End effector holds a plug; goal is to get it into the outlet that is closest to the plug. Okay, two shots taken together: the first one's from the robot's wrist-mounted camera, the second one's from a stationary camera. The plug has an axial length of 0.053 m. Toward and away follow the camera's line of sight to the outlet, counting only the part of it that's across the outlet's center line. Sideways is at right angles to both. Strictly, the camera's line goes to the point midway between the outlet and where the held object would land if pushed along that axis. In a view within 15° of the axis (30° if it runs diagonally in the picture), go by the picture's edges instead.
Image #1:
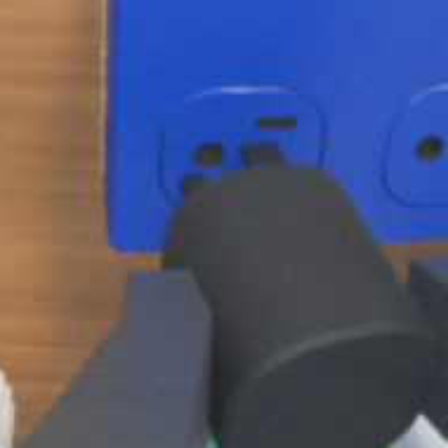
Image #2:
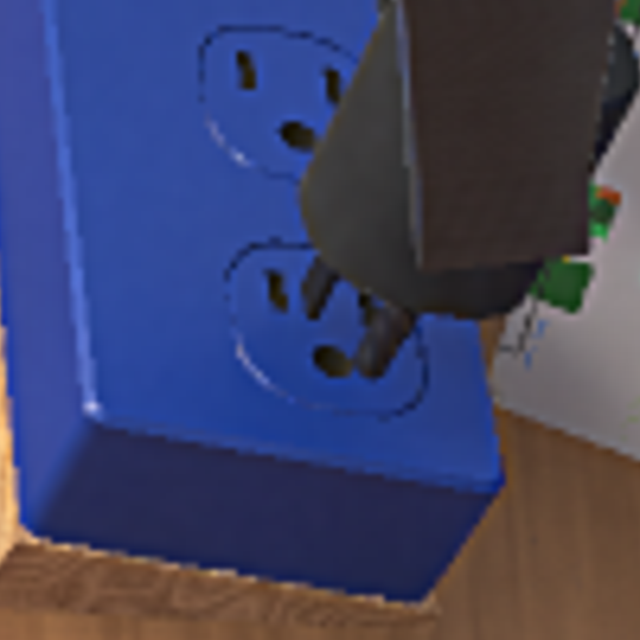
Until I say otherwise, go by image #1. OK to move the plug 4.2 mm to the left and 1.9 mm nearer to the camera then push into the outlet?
Not yet. That move goes the wrong way. Swing the plug's back end 8 deg to the left and 3 deg nearer to the camera, pivoting on its tip. Shift the plug 4.2 mm to the right and 1.9 mm nearer to the camera. Then push it straight in.
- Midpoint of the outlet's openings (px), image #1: (242, 155)
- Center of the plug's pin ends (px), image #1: (223, 177)
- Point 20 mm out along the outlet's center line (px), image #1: (262, 226)
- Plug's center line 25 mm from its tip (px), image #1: (269, 272)
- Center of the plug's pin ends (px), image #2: (359, 340)
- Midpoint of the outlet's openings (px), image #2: (327, 328)
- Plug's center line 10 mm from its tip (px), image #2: (389, 283)
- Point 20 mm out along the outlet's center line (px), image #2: (387, 229)
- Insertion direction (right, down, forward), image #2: [-0.19, 0.63, 0.75]
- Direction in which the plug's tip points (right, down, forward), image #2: [-0.21, 0.73, 0.65]
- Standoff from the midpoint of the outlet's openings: 2.4 mm
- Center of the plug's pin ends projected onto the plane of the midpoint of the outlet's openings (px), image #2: (352, 351)
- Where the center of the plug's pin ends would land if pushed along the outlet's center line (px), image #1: (221, 170)

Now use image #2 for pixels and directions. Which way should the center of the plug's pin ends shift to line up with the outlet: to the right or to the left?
Left

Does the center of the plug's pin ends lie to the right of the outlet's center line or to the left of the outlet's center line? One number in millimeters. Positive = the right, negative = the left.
4.4
